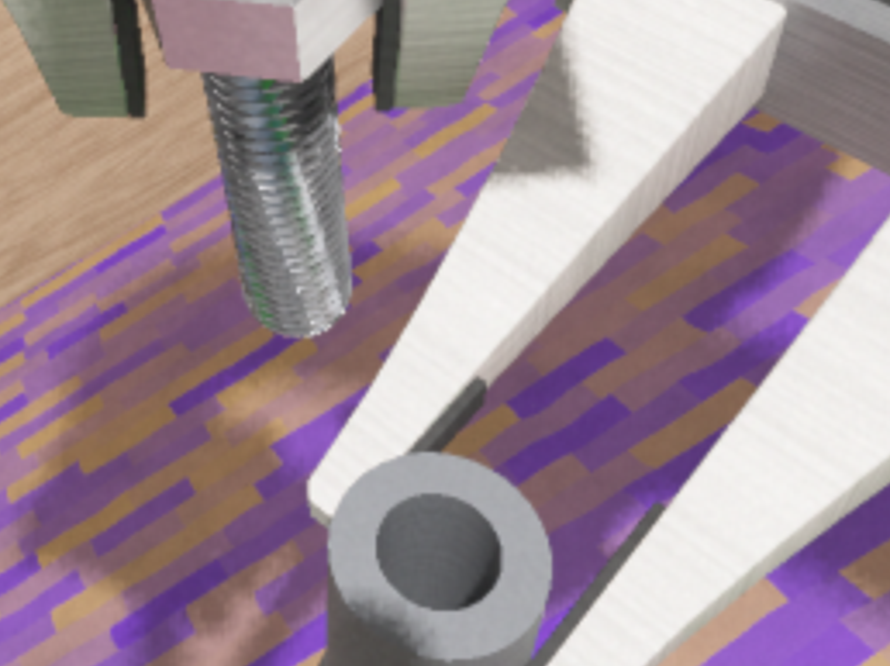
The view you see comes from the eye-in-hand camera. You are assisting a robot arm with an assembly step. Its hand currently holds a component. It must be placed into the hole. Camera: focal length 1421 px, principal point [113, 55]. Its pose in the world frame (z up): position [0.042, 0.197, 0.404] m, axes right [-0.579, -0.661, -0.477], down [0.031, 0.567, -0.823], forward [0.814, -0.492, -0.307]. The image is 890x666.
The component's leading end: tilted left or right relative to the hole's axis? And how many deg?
3° right
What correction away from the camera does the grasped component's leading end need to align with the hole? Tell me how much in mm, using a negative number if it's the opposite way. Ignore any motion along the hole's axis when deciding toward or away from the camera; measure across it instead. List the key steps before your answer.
Leading end at [297, 291], hole at [438, 550]
Gap along the axis ≈ 6.5 mm
Pushed straight in, it lands at [297, 325]
Its miss has a component of 209.0 px away from the camera
Scale that way ≈ 8.31 px/mm
Offset = 209.0 / 8.31 = 25.2 mm
Answer: -25.2
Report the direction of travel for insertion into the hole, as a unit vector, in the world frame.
[0.53, 0.00, -0.85]
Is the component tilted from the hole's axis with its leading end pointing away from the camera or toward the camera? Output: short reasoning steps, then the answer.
If it were straight, the component would be seen about 36° from end-on
It's seen about 29° from end-on
Its back end leans 36 - 29 = 7° toward the camera, so its leading end points away from the camera
Answer: away
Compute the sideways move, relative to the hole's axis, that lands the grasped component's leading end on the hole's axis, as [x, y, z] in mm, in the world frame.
[-22.6, 13.0, -14.3]
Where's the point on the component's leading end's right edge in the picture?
[350, 294]
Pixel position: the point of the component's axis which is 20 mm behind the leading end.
[284, 193]
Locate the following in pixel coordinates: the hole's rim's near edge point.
[437, 610]
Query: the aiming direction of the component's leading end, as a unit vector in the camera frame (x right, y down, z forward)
[0.16, 0.61, 0.77]
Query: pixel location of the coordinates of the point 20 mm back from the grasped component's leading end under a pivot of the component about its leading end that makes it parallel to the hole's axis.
[296, 172]
